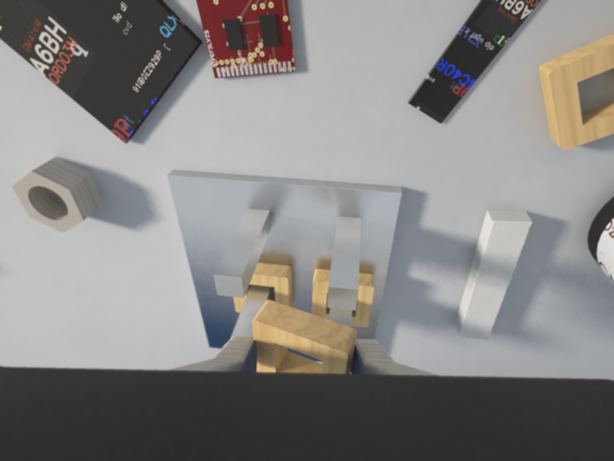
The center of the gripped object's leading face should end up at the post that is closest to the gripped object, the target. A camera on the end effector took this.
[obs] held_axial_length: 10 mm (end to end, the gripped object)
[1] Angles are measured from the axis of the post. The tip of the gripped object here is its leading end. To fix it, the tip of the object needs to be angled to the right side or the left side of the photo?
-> It needs to be angled to the left side.
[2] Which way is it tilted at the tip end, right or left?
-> right
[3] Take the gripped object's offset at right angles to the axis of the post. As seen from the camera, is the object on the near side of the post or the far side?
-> far
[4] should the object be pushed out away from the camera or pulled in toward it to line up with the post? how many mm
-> pulled in toward the camera, 3.8 mm
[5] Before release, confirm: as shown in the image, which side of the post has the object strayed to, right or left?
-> Left
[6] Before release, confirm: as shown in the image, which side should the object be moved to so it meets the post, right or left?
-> Right
